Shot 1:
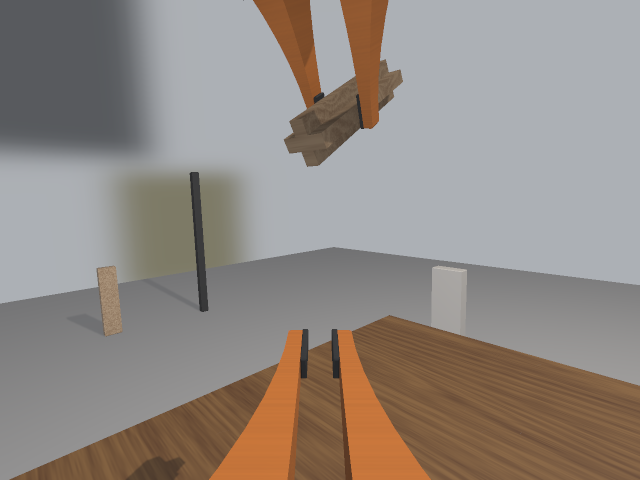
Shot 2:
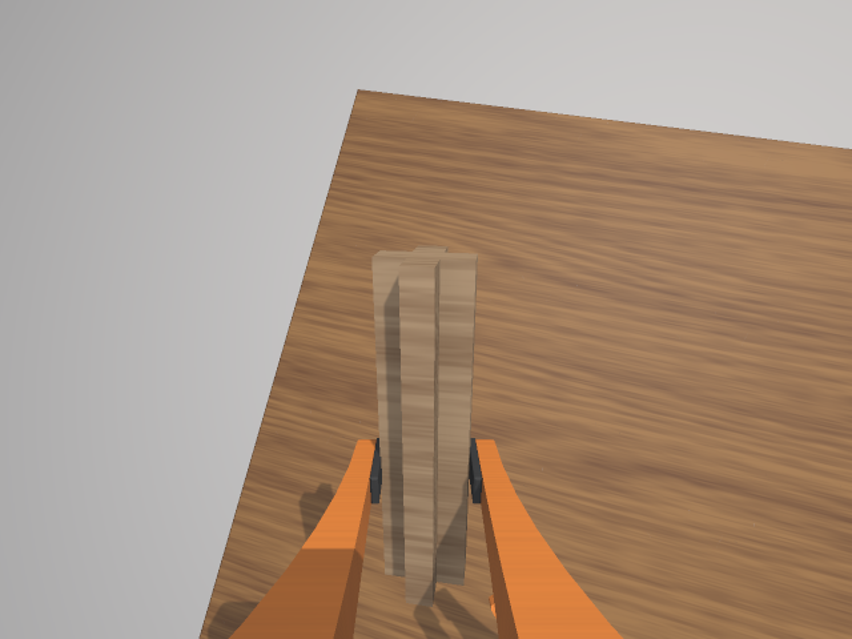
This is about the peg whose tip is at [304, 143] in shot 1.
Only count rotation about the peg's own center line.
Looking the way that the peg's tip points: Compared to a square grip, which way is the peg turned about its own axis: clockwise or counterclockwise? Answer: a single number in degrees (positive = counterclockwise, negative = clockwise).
-9

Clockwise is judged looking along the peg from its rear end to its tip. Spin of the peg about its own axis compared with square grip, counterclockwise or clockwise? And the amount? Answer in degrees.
9 degrees clockwise

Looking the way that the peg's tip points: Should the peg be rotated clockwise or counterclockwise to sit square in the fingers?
Counterclockwise

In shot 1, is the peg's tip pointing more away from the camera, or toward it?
Toward

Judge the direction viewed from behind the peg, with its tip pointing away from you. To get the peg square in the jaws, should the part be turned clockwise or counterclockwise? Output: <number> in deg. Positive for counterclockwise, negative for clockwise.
9
